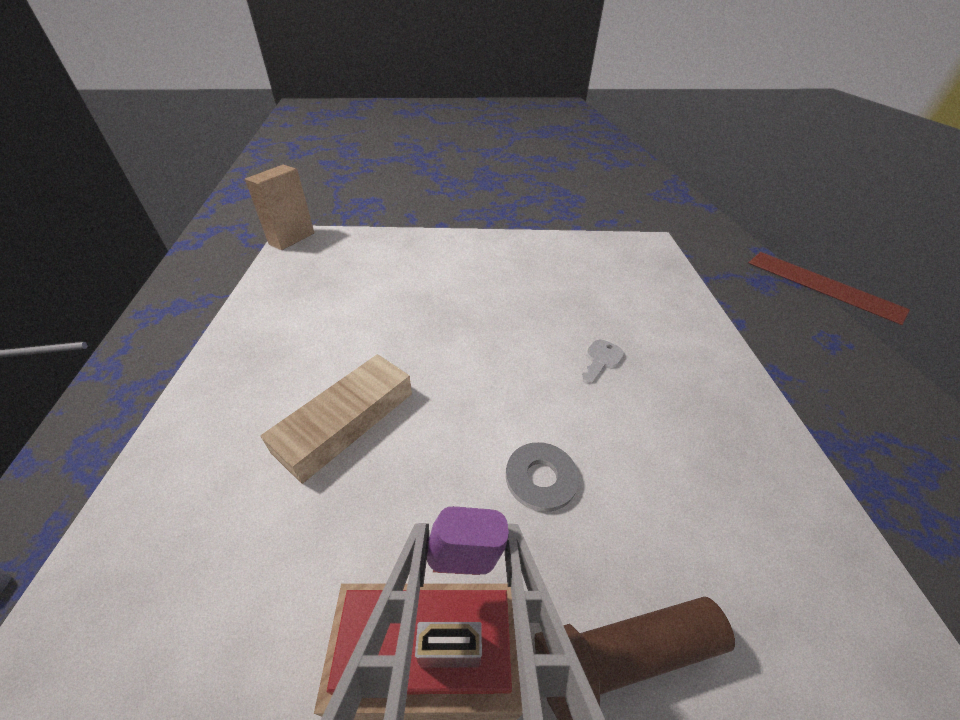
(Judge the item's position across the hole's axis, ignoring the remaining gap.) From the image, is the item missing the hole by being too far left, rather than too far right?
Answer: No
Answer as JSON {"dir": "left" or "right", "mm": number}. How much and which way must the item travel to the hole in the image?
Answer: {"dir": "left", "mm": 1.2}
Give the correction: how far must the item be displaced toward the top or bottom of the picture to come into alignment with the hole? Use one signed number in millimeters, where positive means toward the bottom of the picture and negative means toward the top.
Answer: +17.9 mm
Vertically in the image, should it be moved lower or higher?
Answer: Lower
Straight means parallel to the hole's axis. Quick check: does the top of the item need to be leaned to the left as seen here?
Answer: Yes.
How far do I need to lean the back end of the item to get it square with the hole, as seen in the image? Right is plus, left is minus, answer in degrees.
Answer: -9°
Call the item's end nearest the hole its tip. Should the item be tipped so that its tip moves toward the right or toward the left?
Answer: Its tip should move toward the right.
